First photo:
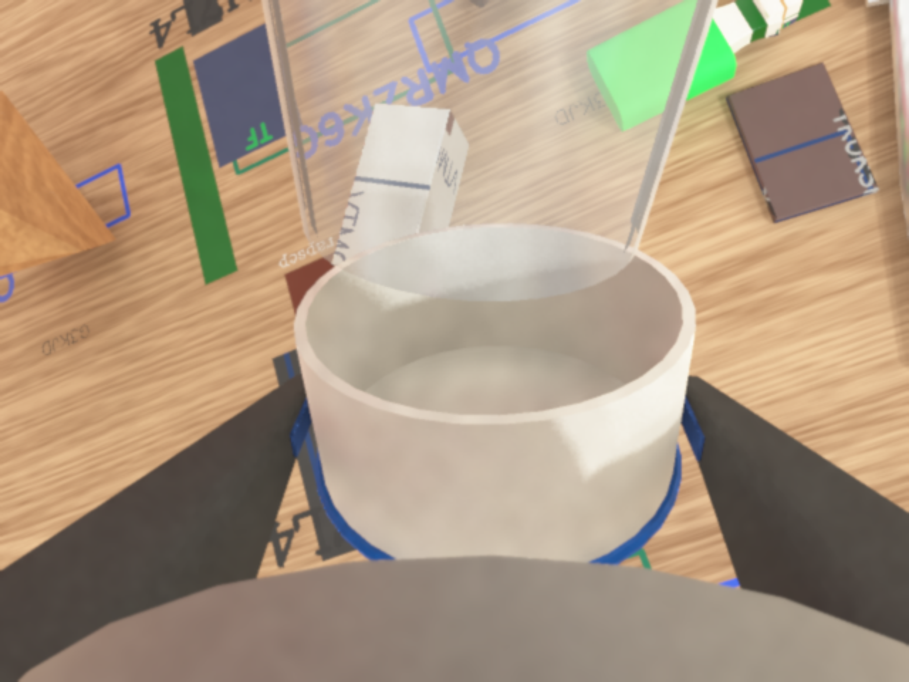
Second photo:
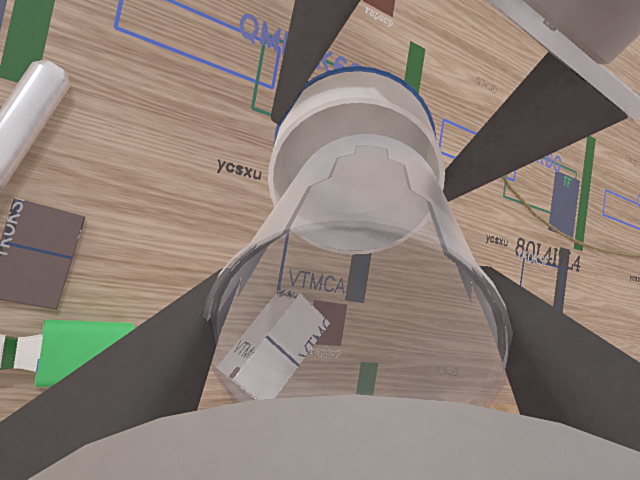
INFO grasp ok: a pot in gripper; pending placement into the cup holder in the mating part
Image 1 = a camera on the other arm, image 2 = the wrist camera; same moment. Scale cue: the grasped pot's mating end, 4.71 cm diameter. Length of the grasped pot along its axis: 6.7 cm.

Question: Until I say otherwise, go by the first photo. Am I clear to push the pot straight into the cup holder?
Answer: No. Swing the pot's tail end 6° to the left, pivoting on its leading end. Then push it straight in.
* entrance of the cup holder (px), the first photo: (490, 299)
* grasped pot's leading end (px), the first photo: (471, 217)
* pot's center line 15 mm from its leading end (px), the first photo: (478, 110)
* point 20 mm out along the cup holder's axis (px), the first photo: (487, 174)
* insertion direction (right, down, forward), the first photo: [0.05, 0.84, 0.53]
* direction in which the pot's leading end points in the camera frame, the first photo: [-0.05, 0.83, 0.55]
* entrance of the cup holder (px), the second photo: (355, 184)
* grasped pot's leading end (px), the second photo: (365, 205)
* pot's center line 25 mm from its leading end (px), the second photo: (361, 245)
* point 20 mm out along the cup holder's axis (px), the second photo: (356, 214)
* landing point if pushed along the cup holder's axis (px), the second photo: (364, 183)
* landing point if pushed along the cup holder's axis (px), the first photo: (474, 305)
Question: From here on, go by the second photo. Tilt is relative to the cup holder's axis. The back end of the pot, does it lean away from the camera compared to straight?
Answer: No
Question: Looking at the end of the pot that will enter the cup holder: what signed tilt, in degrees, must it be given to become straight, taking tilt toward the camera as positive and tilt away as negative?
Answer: 4°
